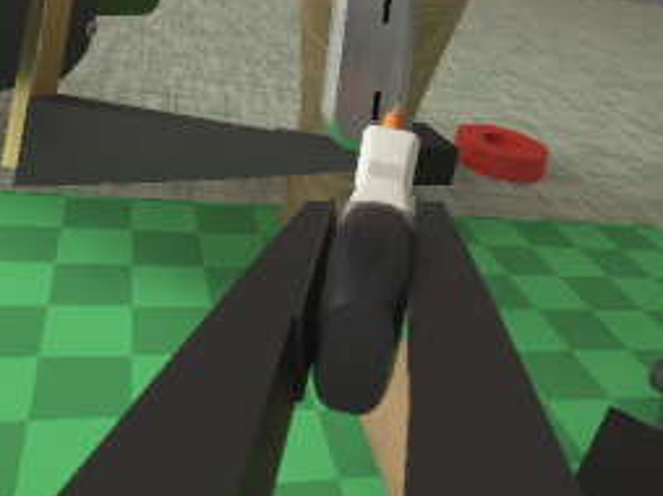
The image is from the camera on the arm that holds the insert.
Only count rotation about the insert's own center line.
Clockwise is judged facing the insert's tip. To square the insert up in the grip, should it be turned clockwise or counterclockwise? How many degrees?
11.4° clockwise
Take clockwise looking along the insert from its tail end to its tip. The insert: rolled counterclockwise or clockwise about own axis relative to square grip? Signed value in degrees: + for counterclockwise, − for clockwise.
-11.4
